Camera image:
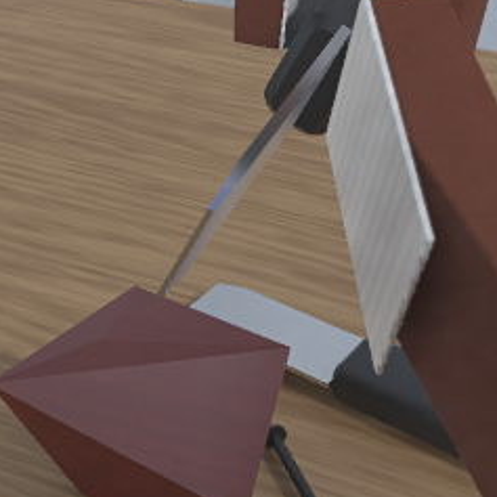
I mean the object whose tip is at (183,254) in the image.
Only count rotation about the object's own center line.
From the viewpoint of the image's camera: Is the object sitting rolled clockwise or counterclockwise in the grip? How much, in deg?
clockwise, 25°

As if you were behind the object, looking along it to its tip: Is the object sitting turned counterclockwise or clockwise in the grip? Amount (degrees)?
counterclockwise, 25°

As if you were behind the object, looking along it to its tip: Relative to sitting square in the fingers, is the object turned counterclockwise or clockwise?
counterclockwise

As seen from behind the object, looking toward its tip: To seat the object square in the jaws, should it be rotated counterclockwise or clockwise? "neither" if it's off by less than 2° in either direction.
clockwise
